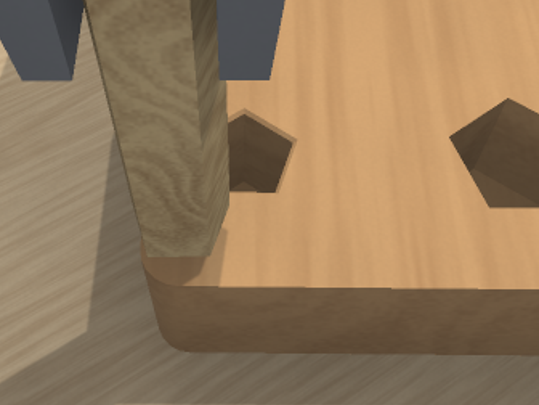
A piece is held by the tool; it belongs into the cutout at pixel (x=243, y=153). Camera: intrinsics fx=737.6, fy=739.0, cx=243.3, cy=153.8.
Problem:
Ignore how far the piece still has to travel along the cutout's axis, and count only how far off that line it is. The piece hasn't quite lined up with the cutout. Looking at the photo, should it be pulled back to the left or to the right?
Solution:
It should be pulled back to the right.
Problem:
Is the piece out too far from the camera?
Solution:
No
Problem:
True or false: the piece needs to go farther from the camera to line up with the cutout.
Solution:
True
